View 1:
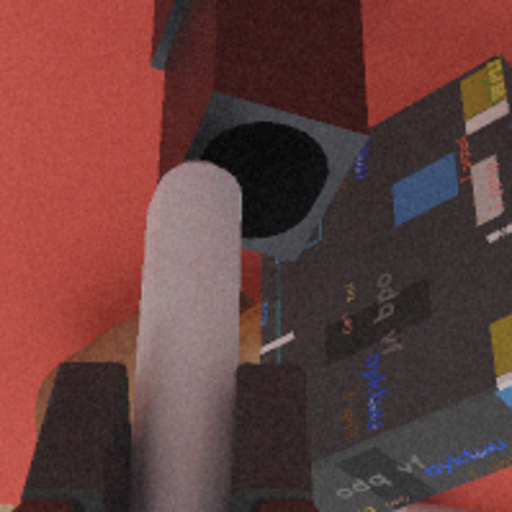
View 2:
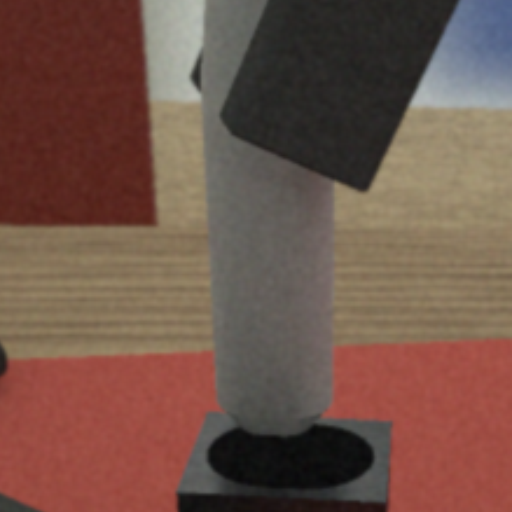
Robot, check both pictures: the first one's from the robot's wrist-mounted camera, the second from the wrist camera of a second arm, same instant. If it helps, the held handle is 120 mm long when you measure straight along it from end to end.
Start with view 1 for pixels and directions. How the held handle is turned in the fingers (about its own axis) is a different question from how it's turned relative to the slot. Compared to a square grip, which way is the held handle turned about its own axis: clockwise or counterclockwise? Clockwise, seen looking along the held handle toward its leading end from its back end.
clockwise

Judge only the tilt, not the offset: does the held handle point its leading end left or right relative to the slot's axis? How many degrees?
0°

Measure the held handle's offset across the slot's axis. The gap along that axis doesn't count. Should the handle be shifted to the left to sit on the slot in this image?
No

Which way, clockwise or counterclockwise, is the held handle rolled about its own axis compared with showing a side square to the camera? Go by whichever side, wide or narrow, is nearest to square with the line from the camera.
clockwise

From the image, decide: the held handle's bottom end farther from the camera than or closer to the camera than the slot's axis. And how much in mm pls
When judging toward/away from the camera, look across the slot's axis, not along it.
0.5 mm farther

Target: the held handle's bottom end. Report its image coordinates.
(194, 184)

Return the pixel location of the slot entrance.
(257, 183)

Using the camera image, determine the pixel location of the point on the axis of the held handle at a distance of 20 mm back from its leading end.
(189, 294)

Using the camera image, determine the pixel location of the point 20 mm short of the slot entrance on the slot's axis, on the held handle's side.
(256, 292)

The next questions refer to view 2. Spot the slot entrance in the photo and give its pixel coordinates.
(291, 453)

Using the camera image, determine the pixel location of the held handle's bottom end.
(275, 423)

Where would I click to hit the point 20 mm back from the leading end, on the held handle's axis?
(272, 293)

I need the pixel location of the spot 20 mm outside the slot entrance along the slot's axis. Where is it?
(289, 319)

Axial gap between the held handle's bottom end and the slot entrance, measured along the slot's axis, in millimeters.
0.2 mm

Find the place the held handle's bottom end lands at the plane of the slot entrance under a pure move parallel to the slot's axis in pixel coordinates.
(275, 424)

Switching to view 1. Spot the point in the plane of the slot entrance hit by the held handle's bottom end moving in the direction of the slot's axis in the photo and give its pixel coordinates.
(194, 183)
